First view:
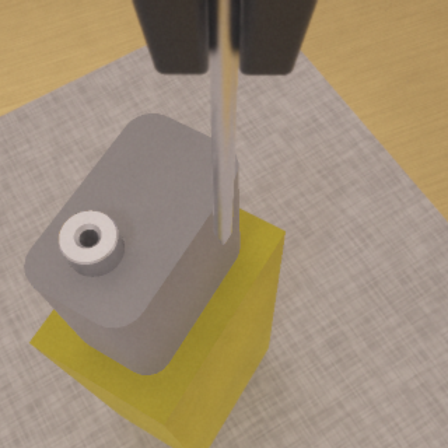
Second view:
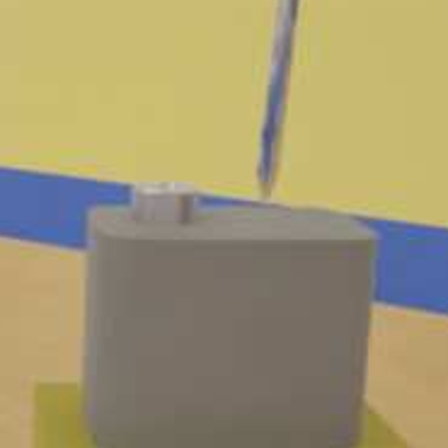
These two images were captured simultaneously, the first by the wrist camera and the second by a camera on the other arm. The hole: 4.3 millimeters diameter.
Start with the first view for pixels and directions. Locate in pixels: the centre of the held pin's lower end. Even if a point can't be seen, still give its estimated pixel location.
(222, 244)
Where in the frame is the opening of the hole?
(87, 236)
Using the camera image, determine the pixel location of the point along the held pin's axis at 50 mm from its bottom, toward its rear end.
(224, 33)
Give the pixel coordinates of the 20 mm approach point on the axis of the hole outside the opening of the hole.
(56, 180)
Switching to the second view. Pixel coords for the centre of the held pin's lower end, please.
(264, 205)
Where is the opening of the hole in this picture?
(165, 186)
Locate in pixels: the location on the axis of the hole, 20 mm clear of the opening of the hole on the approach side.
(170, 83)
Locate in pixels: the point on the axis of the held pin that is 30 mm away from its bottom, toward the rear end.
(284, 30)
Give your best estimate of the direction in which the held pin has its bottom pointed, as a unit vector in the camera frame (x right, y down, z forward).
[-0.09, 0.98, 0.18]
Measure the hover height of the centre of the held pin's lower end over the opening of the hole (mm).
1.6 mm
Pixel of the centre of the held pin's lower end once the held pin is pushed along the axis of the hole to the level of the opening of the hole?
(263, 214)
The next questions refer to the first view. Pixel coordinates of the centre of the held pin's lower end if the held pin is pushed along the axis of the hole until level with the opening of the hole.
(223, 248)
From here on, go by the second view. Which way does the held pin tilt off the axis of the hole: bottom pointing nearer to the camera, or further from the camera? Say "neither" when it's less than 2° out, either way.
neither
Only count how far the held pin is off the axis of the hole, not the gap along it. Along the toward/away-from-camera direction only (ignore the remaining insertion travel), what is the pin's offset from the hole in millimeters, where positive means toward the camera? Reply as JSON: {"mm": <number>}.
{"mm": 23.0}
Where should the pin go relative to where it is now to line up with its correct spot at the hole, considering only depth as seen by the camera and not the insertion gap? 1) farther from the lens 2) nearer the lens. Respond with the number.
1
